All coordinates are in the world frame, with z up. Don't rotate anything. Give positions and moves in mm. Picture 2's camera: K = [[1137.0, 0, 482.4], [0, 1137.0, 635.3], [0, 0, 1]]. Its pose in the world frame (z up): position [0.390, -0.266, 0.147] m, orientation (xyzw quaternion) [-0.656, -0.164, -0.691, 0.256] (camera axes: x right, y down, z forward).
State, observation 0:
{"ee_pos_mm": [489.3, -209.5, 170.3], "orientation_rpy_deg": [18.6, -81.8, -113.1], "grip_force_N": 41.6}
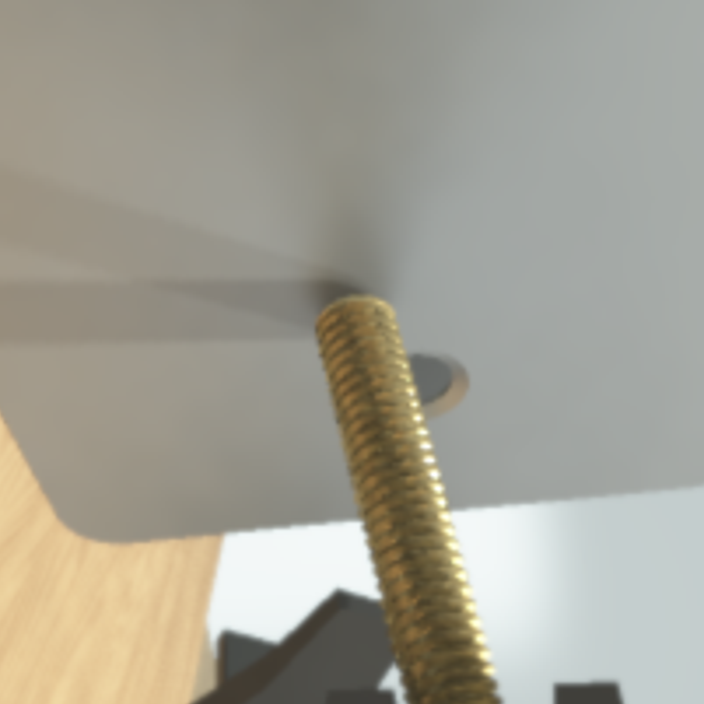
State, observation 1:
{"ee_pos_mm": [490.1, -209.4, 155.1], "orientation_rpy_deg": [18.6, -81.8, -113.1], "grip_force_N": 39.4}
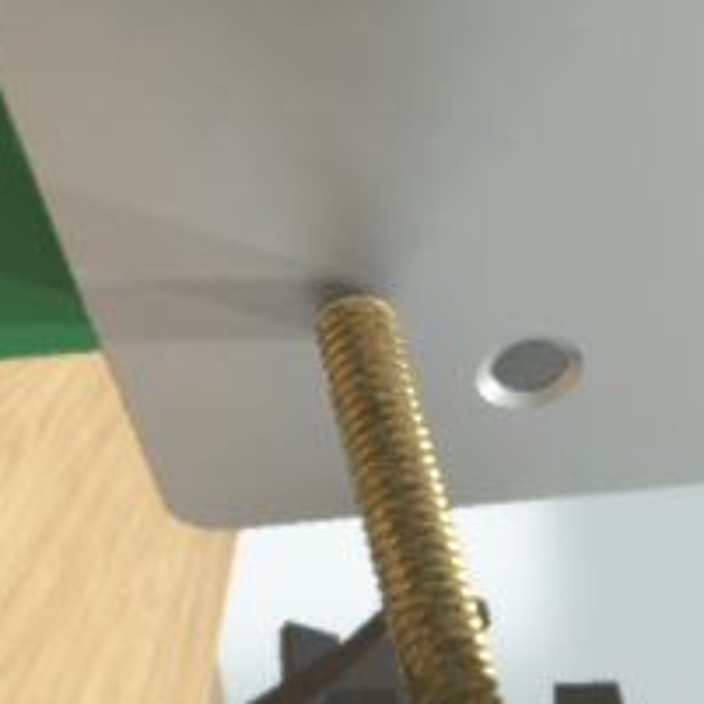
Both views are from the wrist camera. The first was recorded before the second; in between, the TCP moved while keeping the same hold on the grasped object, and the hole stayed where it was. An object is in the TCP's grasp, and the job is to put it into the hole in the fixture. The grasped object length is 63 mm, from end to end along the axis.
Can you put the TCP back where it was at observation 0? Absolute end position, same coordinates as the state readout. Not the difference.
[489.3, -209.5, 170.3]

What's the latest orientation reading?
[18.6, -81.8, -113.1]

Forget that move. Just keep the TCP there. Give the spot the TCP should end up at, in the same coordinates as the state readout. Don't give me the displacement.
[490.1, -209.4, 155.1]
